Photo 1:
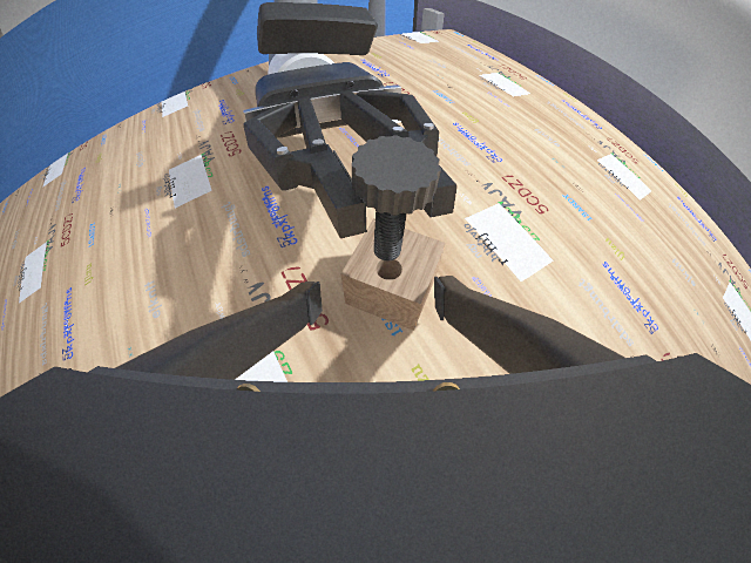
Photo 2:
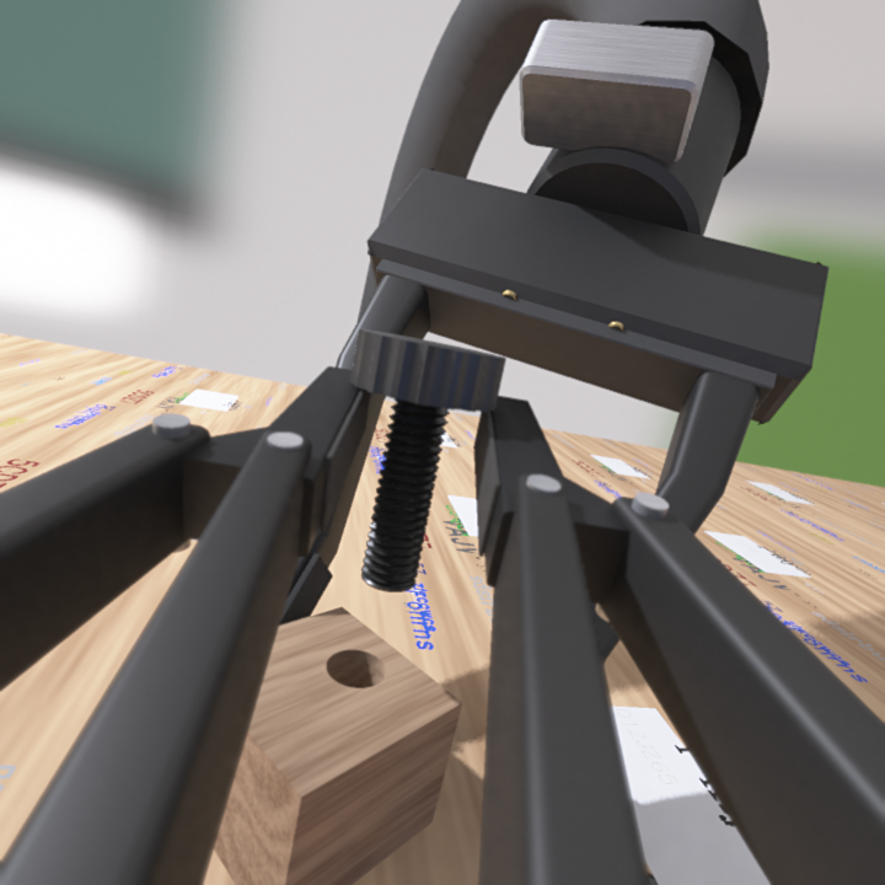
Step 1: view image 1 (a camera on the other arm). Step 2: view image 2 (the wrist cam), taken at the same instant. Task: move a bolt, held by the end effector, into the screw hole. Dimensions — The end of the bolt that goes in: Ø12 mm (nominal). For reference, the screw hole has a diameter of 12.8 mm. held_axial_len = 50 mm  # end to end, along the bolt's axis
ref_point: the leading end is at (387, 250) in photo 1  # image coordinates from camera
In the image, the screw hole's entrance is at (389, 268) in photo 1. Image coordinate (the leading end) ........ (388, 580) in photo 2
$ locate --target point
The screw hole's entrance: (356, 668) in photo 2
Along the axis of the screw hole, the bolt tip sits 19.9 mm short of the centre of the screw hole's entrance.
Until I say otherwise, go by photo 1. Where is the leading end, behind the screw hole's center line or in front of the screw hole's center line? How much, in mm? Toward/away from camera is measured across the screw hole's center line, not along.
in front, 3.9 mm
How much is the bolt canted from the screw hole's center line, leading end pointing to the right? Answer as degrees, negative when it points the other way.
-1.6
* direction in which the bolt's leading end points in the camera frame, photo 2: [-0.19, 0.96, 0.19]
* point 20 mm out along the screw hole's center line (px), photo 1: (390, 243)
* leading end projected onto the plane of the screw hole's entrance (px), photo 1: (385, 275)
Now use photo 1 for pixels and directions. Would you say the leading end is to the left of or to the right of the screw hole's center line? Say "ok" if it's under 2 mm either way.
ok
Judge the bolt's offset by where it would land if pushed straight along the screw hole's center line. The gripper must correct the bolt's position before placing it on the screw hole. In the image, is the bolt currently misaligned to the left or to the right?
To the left
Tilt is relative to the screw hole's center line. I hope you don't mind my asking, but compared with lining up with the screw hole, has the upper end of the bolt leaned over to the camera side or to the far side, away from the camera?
Camera side
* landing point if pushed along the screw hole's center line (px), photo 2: (371, 661)
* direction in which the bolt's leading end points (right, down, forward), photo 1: [-0.03, 0.50, 0.87]
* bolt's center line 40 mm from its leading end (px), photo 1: (394, 183)
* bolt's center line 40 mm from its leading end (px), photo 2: (423, 393)
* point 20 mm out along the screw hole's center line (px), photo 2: (373, 583)
